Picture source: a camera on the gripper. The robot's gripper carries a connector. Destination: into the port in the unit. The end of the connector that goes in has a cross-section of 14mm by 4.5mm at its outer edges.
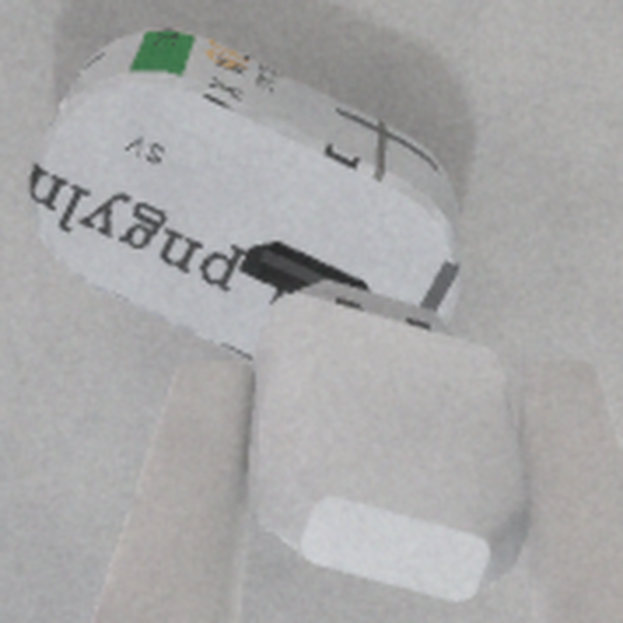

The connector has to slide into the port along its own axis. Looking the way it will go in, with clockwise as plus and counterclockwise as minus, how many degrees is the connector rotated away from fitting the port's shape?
-9°

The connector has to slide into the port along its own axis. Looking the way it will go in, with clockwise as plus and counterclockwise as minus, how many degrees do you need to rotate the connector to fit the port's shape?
+9°

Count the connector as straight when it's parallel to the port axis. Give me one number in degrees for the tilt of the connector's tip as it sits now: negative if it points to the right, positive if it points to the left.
+3°

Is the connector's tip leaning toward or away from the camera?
It's leaning away from the camera.

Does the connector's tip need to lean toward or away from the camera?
It needs to lean toward the camera.

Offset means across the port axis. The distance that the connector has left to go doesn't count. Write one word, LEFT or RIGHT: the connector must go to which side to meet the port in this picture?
LEFT

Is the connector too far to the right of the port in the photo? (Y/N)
Y

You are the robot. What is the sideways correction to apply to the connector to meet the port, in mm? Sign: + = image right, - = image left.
-6 mm

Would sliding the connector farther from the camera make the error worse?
No

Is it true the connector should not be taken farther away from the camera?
No

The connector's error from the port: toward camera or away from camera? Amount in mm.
Toward camera, 10 mm.
